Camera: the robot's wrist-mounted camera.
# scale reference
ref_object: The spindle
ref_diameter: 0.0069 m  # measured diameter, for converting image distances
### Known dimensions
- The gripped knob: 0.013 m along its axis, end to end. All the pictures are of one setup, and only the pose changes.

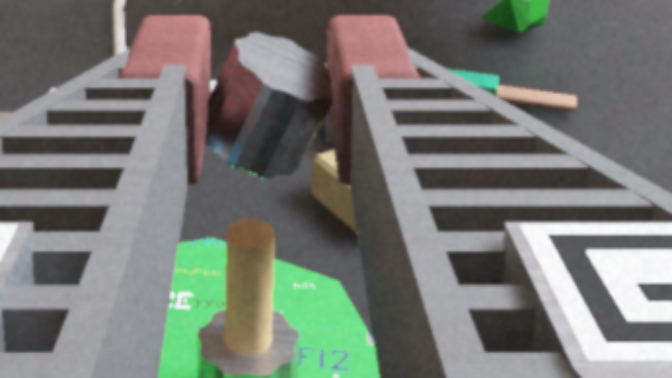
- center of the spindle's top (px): (250, 233)

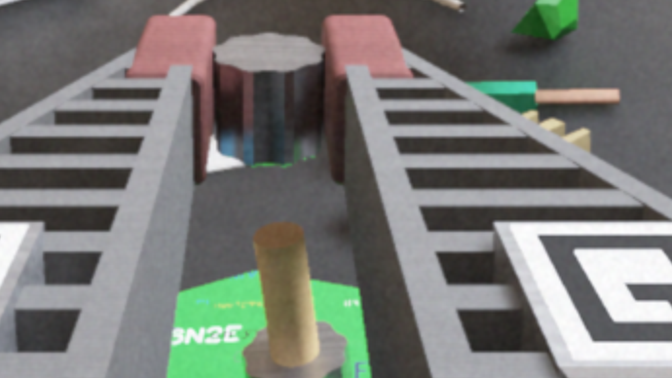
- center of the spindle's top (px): (278, 234)

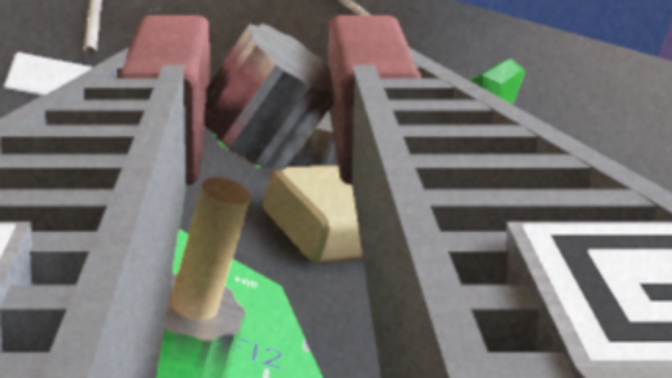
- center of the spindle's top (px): (226, 190)

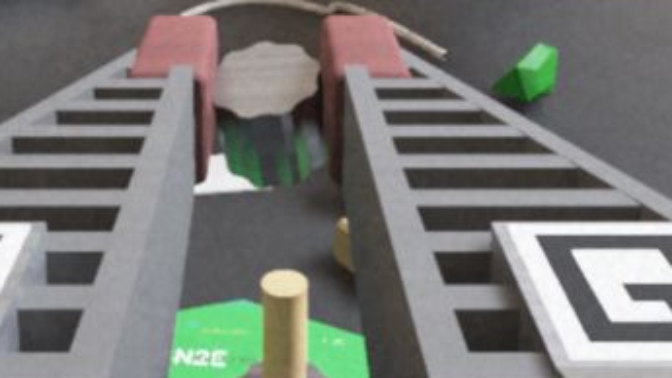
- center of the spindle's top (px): (284, 283)

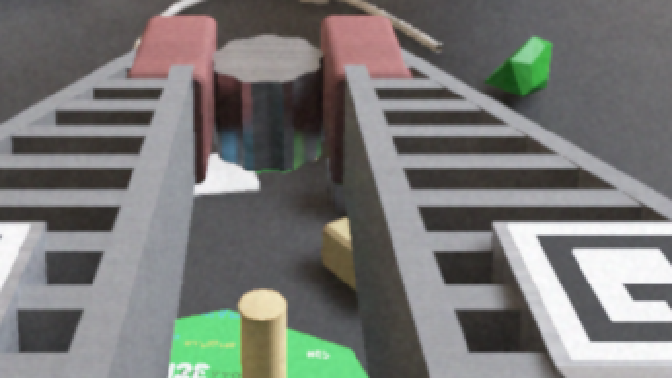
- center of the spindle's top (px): (262, 304)

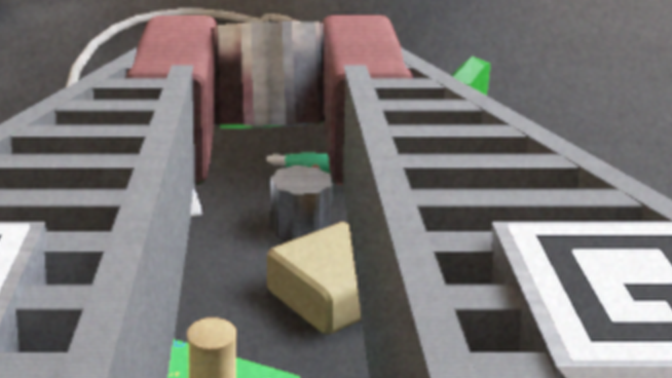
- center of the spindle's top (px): (211, 333)

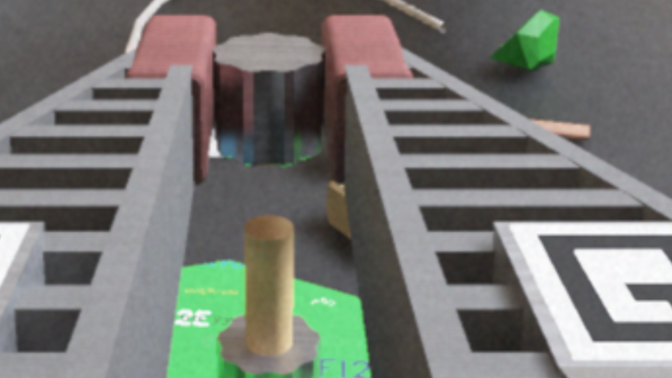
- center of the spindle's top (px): (268, 227)

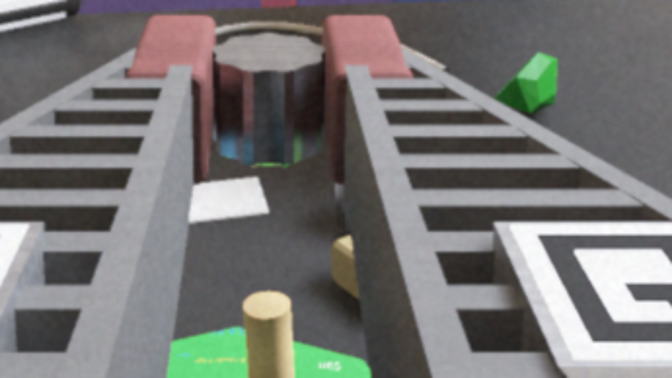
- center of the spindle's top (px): (266, 304)
